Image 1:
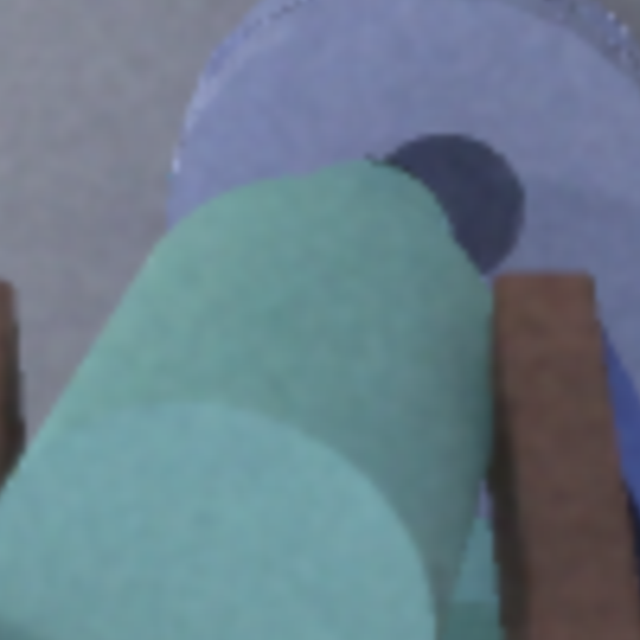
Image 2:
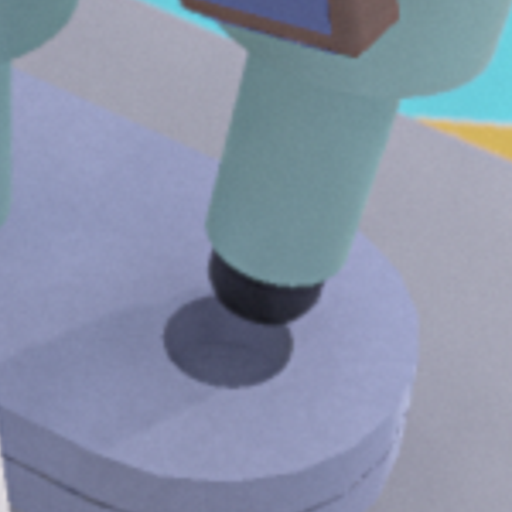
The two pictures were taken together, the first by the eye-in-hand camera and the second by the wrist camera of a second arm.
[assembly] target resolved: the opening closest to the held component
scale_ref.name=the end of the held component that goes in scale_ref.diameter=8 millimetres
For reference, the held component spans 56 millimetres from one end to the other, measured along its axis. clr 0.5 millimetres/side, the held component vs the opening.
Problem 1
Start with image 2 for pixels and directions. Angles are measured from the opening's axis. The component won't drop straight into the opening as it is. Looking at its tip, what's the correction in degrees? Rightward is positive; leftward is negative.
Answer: +7°

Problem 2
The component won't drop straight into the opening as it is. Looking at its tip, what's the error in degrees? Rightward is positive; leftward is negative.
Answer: -7°

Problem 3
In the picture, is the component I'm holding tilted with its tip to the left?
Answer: Yes

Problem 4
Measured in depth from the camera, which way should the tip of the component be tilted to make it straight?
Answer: Away from the camera

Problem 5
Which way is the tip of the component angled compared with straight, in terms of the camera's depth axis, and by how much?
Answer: Toward the camera, 3°

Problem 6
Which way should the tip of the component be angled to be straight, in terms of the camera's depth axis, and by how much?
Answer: Away from the camera, 3°

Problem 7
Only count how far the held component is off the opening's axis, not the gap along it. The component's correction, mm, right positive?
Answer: -2 mm

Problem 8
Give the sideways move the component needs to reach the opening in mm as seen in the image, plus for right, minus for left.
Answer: -2 mm

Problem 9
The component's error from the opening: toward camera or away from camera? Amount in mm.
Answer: Away from camera, 3 mm.
